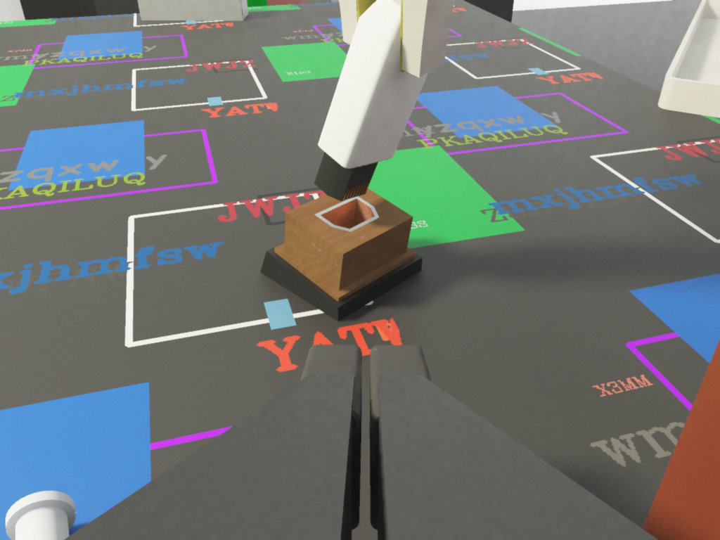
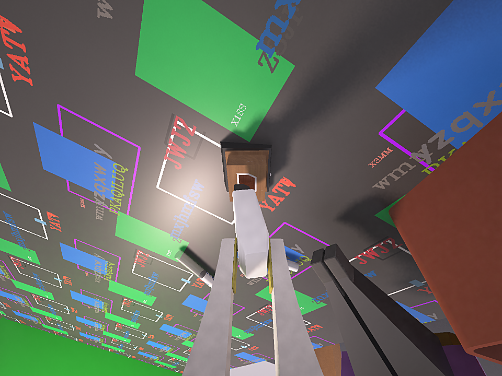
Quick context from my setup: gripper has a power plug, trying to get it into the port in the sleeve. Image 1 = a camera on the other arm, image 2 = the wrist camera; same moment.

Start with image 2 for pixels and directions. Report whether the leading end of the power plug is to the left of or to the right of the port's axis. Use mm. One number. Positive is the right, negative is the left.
-3
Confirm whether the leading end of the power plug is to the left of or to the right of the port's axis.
left
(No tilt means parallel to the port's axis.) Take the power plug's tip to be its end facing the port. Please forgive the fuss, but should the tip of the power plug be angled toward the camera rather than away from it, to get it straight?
Yes
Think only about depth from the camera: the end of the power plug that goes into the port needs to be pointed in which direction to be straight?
Toward the camera
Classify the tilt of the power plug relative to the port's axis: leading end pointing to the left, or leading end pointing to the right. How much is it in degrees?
8° left
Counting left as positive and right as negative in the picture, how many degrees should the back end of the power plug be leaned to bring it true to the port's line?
8°
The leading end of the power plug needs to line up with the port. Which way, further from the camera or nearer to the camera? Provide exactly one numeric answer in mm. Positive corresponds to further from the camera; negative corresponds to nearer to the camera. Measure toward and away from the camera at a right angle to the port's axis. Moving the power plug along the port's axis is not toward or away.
-2
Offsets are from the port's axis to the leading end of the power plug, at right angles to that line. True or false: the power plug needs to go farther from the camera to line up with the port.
False
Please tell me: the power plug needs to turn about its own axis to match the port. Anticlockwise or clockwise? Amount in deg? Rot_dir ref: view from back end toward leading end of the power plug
0°
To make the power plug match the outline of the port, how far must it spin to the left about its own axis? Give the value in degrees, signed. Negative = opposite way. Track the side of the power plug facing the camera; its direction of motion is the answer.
0
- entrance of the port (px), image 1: (350, 214)
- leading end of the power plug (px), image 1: (342, 188)
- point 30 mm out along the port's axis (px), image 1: (362, 114)
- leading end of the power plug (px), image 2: (241, 194)
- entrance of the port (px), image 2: (246, 184)
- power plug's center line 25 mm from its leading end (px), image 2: (247, 220)
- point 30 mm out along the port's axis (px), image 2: (245, 221)
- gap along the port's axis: 7 mm
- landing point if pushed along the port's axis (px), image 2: (242, 186)
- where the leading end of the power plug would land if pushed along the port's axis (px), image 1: (339, 211)
